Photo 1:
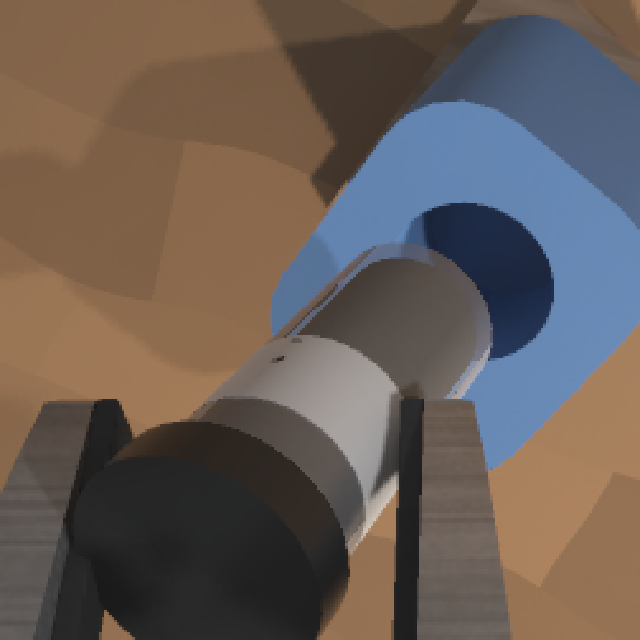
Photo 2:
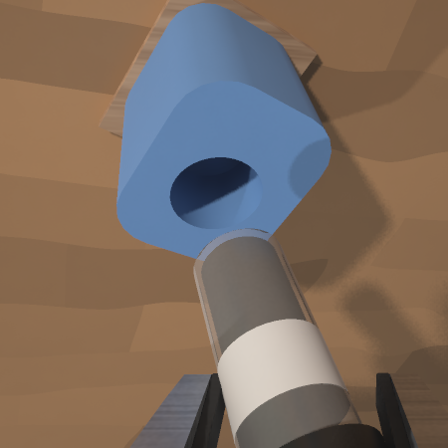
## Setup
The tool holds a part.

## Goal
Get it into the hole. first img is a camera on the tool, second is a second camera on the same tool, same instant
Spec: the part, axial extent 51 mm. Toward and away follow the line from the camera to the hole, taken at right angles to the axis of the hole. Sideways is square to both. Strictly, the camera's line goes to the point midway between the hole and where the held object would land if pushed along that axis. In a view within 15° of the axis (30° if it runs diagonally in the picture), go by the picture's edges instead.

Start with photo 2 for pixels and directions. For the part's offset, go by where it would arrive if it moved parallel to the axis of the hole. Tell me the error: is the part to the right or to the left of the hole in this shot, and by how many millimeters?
To the right, 2.1 millimeters

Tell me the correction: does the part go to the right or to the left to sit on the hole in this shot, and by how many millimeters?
To the left, 2.1 millimeters

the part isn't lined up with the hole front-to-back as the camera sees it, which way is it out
back, away from the camera

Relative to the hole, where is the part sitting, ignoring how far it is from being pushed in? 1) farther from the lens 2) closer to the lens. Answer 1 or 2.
1

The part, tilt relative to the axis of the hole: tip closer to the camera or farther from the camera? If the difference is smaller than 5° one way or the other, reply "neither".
neither

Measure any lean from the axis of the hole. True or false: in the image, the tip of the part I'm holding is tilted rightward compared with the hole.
False

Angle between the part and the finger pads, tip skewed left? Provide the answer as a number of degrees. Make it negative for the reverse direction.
19.2
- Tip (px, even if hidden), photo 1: (415, 318)
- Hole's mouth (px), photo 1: (470, 284)
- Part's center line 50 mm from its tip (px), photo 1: (199, 568)
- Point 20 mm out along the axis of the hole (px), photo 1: (431, 352)
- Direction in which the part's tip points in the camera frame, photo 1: [0.31, -0.51, 0.80]
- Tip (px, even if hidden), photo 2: (237, 260)
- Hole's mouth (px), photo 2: (217, 195)
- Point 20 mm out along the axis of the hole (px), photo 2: (226, 255)
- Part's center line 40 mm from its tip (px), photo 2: (300, 438)
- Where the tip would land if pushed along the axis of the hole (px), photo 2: (228, 204)
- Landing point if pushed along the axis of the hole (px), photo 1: (452, 257)
